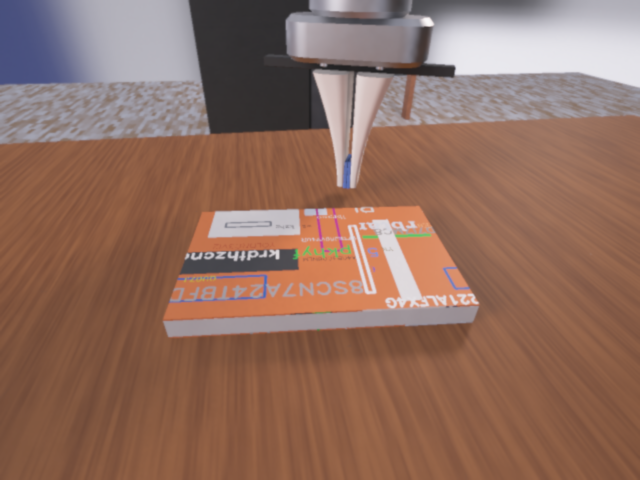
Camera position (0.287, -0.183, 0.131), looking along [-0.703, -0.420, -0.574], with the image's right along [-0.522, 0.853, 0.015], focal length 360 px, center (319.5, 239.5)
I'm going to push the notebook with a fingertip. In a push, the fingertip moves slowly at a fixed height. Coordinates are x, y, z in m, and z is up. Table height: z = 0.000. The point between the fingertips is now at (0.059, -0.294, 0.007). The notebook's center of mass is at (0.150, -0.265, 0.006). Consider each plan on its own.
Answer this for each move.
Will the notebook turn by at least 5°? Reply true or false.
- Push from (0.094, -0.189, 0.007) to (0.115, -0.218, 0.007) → false
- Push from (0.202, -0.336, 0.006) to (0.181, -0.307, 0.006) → false
